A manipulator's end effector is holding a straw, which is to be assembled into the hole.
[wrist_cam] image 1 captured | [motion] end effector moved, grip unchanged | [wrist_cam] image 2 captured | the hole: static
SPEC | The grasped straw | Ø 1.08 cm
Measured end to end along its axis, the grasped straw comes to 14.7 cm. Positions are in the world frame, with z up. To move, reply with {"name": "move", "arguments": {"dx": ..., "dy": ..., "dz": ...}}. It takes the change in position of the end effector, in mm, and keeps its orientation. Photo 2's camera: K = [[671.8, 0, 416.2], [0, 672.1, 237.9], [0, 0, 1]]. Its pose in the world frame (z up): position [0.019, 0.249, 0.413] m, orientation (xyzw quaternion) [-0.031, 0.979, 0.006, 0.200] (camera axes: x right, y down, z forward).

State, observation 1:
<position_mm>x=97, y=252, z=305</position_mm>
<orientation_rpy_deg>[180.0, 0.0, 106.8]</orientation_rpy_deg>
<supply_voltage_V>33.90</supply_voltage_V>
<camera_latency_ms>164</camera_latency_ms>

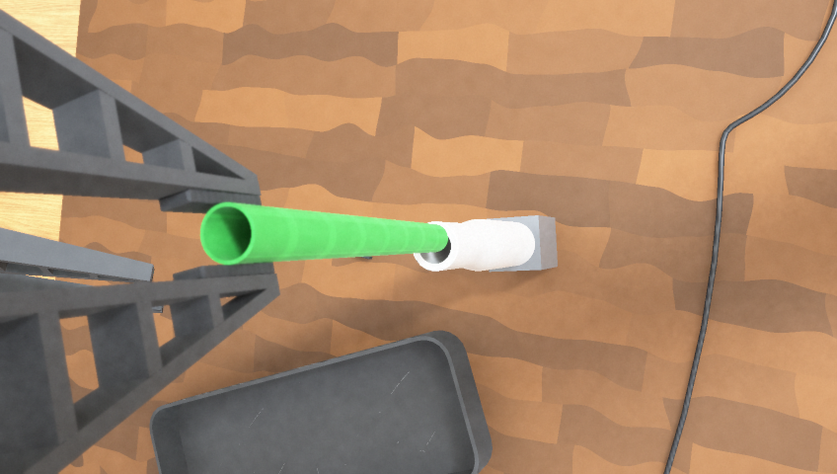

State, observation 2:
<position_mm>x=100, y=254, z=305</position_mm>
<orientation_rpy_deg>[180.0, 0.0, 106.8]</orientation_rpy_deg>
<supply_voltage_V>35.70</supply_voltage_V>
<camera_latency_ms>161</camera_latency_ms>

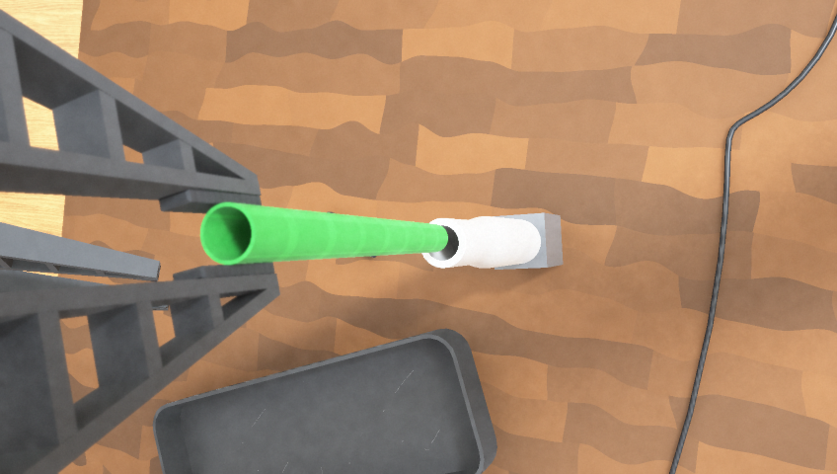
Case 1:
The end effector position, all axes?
x=100, y=254, z=305

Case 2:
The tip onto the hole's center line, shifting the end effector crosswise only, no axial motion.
{"name": "move", "arguments": {"dx": -1, "dy": 2, "dz": 0}}

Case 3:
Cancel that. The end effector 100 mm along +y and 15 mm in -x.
{"name": "move", "arguments": {"dx": -15, "dy": 100, "dz": 0}}
